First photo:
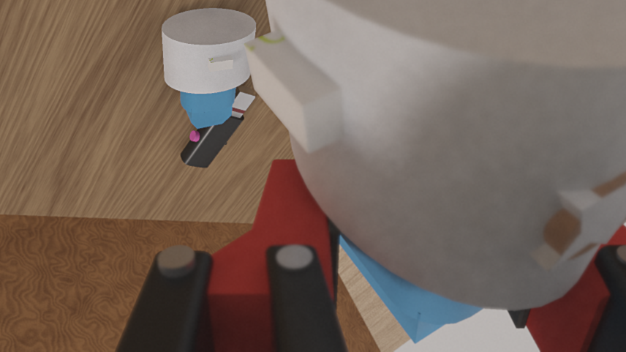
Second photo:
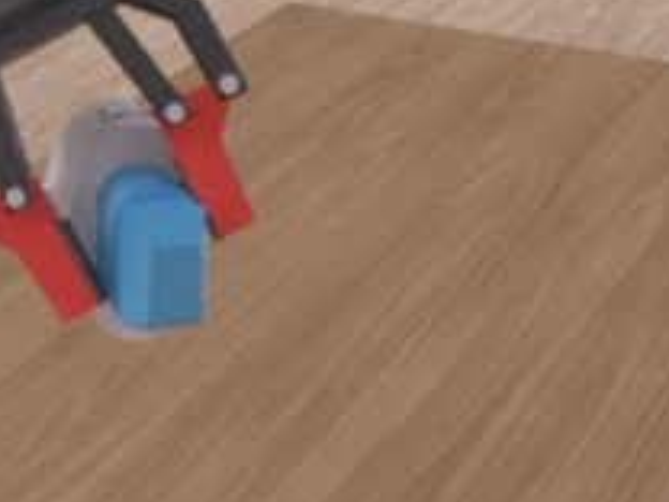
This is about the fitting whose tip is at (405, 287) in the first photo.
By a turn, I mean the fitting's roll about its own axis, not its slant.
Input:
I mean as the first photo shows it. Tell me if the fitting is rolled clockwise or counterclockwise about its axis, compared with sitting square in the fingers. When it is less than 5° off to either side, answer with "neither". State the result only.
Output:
Counterclockwise

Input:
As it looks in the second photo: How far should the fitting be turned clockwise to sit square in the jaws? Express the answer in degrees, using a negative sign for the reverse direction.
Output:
-29
